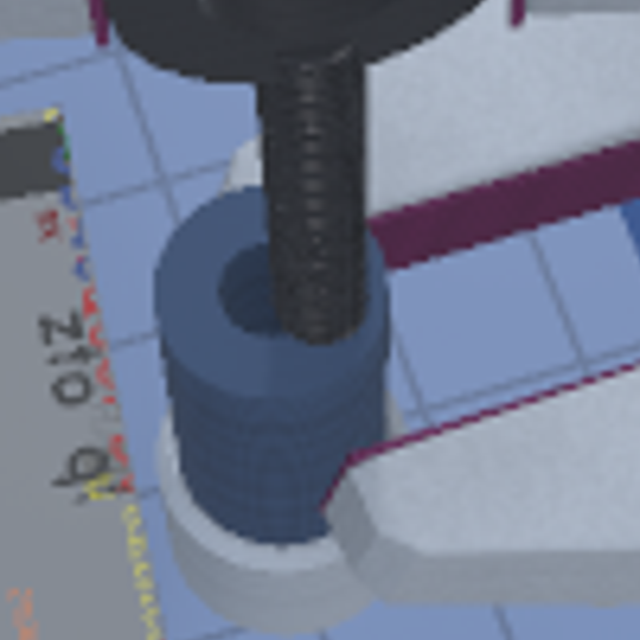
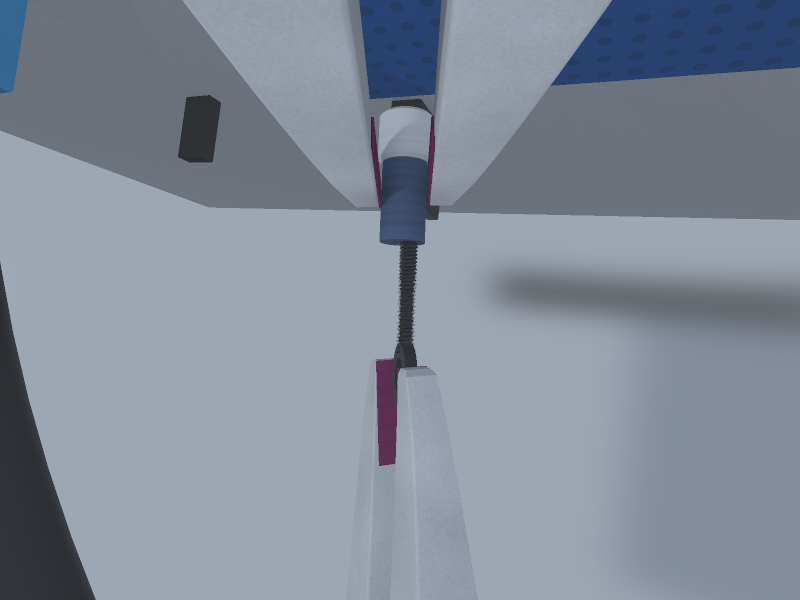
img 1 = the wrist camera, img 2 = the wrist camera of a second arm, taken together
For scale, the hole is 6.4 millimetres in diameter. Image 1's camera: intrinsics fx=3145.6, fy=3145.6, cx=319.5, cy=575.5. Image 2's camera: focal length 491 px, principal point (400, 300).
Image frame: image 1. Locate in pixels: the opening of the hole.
(270, 289)
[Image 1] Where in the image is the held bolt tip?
(321, 303)
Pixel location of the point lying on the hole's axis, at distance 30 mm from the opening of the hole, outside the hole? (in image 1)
(252, 42)
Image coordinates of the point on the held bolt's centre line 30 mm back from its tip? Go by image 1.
(310, 59)
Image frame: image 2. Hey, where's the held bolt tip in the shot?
(408, 242)
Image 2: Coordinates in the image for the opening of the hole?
(402, 242)
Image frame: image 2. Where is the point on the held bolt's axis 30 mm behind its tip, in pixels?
(405, 338)
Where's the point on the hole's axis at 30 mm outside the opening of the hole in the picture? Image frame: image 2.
(398, 337)
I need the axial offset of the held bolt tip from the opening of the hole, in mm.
0.2 mm
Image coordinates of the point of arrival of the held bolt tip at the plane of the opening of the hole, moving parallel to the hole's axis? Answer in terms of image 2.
(408, 241)
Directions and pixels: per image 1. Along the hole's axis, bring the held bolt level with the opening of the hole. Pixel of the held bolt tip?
(321, 304)
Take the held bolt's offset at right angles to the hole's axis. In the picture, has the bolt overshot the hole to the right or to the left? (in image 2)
It has overshot to the right.
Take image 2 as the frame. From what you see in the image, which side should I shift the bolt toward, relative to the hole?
The left
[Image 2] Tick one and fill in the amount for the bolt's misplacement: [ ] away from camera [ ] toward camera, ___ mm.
Toward camera, 2.4 mm
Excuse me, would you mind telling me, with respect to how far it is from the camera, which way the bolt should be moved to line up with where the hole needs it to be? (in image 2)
Farther from the camera
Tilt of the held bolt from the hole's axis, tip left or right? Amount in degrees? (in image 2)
0°
